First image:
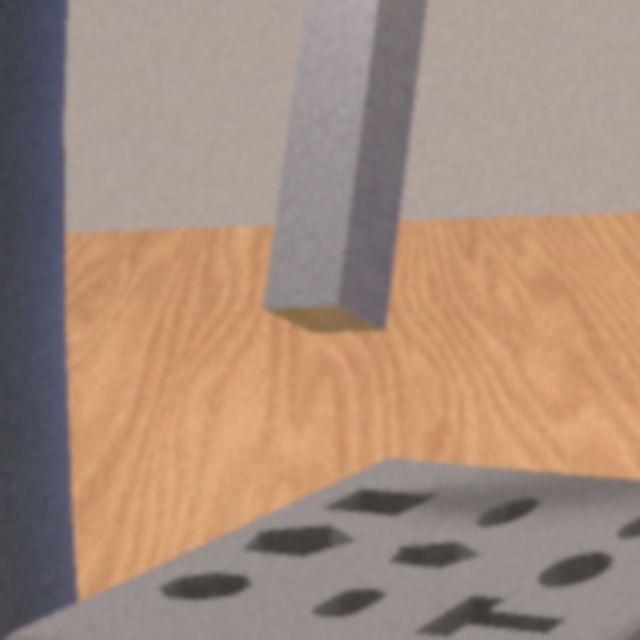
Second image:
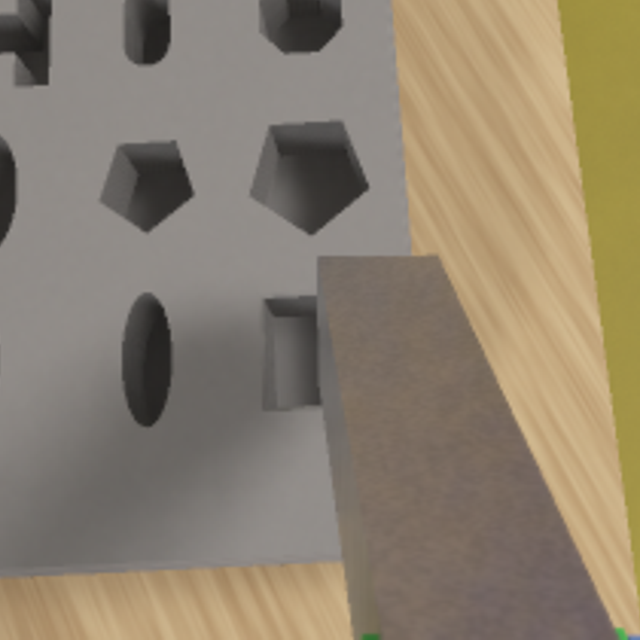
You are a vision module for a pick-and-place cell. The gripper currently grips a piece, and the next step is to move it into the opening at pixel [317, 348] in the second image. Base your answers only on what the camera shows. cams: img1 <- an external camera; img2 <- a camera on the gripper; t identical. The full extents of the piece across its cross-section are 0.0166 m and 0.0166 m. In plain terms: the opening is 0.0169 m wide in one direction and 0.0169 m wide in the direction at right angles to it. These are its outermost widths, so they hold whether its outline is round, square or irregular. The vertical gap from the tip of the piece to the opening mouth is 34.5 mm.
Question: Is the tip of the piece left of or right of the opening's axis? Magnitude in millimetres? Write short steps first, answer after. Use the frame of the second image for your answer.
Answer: Tip at (378, 316), opening at (317, 348)
Gap along the axis ≈ 34.5 mm
Pushed straight in, it lands at (382, 349)
Its miss has a component of 64.8 px right
Scale that way ≈ 6.27 px/mm
Offset = 64.8 / 6.27 = 10.3 mm
So: right, 10.3 mm
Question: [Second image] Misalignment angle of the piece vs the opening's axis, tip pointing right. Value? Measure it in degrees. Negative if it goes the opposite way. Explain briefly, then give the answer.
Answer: Tip at (378, 316)
50 mm back along its center line: (423, 476)
If it were straight, that would be at (369, 242)
The difference has a component of 46.3 px right
At about 9.68 px/mm, that's 46.3 / 9.68 = 4.8 mm
Its upper end leans asin(4.8 / 50) = 6° that way, so its tip points left
So: -6
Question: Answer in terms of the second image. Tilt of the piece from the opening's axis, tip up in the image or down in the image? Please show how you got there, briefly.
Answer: Tip at (378, 316)
50 mm back along its center line: (423, 476)
If it were straight, that would be at (369, 242)
The difference has a component of 228.1 px down in the image
At about 10.11 px/mm, that's 228.1 / 10.11 = 22.6 mm
Its upper end leans asin(22.6 / 50) = 27° that way, so its tip points up in the image
So: up
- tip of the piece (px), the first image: (324, 319)
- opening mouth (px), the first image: (379, 500)
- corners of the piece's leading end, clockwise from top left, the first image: (262, 308), (337, 305), (385, 330), (312, 333)
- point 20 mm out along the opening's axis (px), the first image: (374, 398)
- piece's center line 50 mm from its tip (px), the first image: (357, 75)
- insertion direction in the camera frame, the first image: [0.01, 0.98, 0.22]
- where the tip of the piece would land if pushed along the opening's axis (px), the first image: (334, 494)
